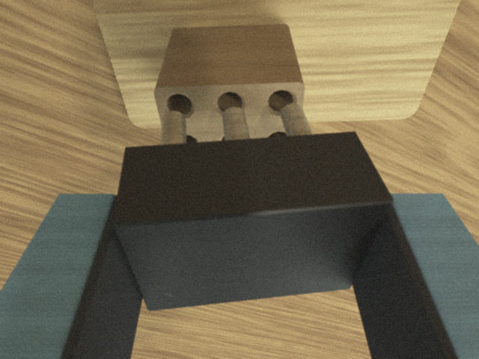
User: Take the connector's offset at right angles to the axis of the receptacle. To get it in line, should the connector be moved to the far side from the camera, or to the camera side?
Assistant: To the far side from the camera, 4.7 mm.

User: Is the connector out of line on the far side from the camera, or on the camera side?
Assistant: On the camera side, 4.7 mm.

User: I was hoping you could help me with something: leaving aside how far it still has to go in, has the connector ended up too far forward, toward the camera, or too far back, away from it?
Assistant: forward

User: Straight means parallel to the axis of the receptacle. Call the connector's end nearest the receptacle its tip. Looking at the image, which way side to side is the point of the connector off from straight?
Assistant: Left

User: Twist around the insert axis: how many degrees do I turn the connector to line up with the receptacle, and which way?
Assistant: 2.5°, counterclockwise

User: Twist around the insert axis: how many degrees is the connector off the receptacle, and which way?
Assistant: 2.5°, clockwise

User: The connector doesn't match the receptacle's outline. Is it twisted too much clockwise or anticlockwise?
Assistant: clockwise
